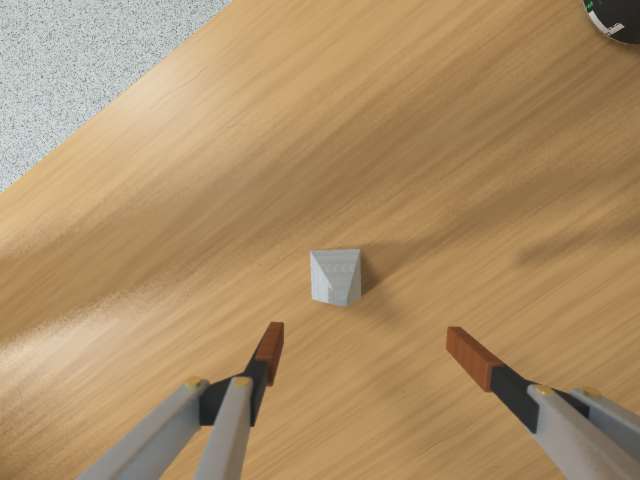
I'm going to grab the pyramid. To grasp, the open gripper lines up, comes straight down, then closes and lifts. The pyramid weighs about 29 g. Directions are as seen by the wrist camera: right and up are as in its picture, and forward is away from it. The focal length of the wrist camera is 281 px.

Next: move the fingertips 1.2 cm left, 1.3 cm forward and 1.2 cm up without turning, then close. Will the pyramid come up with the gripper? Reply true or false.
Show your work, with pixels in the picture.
Open fingertips: (266, 303) and (414, 307)
Their height above the table: 5.6 cm
Way in: clear.
The fingers overlap it by 0.9 cm from their tips.
Width at the pads: 0.7 cm
Once gripped, the pads press on it about 15° from head-on.
Weight: about 29 g
Center of mass: (337, 280), 0.2 cm horizontally from the middle of where it's gripped
The pads can hold that.
Answer: true
